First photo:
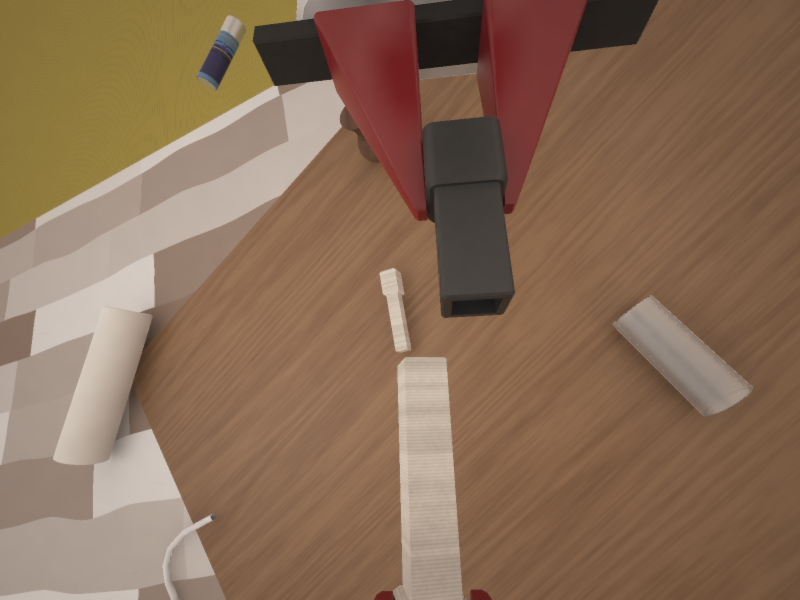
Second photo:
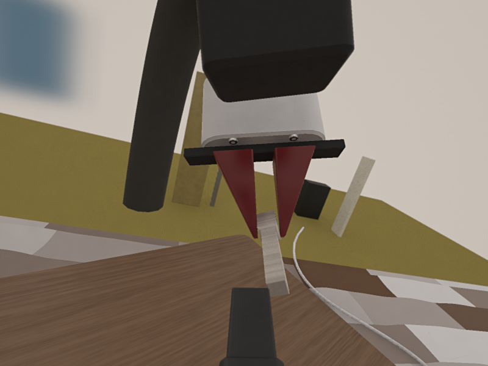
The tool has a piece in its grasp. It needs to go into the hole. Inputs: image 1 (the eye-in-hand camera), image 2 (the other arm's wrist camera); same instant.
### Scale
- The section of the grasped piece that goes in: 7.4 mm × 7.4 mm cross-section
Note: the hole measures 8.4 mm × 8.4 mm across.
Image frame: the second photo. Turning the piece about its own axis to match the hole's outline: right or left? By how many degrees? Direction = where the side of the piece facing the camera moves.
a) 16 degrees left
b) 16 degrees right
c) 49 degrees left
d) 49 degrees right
b

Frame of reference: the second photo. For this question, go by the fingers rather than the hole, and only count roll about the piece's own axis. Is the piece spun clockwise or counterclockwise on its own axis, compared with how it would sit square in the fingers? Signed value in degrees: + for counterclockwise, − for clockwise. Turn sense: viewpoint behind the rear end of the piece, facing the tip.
-12

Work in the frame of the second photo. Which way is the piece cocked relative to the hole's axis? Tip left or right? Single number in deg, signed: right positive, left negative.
0

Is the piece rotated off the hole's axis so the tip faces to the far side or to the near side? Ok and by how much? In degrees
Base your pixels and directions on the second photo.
0 degrees

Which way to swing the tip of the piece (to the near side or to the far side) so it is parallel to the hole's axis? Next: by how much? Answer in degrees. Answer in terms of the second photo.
0 degrees

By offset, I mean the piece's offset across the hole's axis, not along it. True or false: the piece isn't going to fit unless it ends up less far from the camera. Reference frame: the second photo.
True

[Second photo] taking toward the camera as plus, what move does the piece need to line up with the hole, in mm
+4 mm
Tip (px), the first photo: (420, 360)
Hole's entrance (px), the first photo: (475, 307)
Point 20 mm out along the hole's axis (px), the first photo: (487, 425)
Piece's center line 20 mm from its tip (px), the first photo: (426, 481)
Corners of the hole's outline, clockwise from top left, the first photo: (452, 301), (502, 298), (496, 312), (451, 315)
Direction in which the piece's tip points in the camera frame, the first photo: [-0.03, -0.94, 0.33]
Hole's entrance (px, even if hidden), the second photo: (250, 300)
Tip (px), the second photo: (277, 289)
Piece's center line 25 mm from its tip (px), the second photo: (271, 247)
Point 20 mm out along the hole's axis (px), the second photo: (249, 260)
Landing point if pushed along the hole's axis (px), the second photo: (280, 308)
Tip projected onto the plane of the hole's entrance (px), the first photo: (418, 316)
